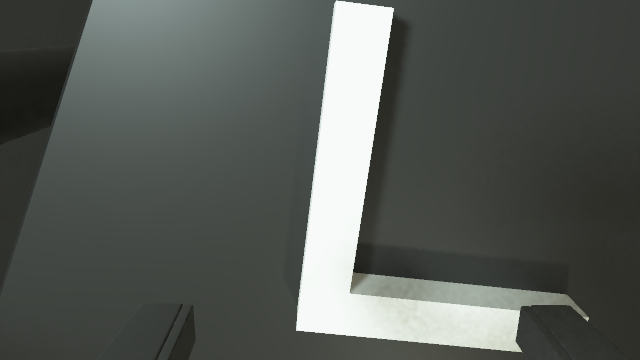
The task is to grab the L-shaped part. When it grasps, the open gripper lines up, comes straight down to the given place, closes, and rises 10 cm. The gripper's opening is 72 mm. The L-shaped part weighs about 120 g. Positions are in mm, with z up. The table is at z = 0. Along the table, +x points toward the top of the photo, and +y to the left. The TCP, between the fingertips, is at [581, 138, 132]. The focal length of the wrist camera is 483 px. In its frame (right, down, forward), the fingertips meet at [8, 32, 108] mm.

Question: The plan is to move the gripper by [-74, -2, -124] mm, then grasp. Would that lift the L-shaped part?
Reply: No

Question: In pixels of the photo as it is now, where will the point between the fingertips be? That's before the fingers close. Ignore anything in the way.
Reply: [336, 307]

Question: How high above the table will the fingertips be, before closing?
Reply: 8 mm
